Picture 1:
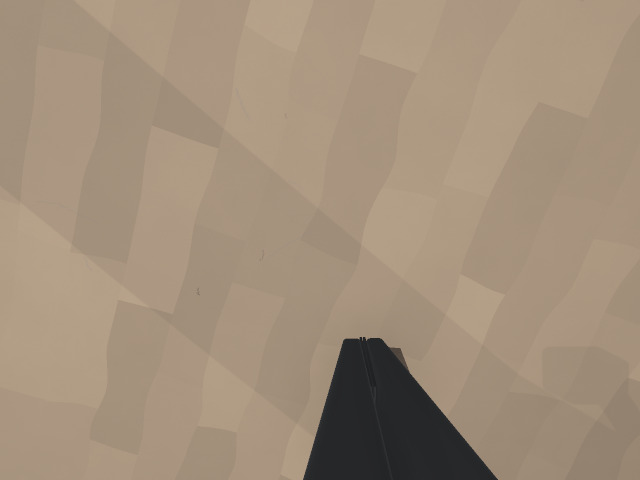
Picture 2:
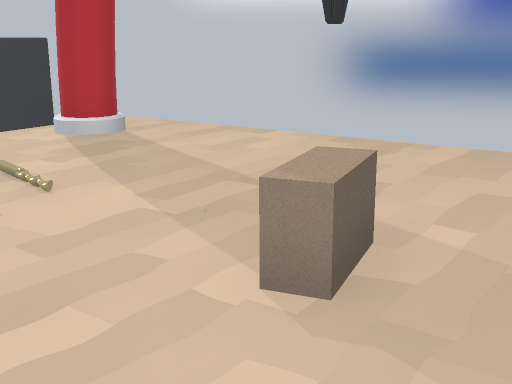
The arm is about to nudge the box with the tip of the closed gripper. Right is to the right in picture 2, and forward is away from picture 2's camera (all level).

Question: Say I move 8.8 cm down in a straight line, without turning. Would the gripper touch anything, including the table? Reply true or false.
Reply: false
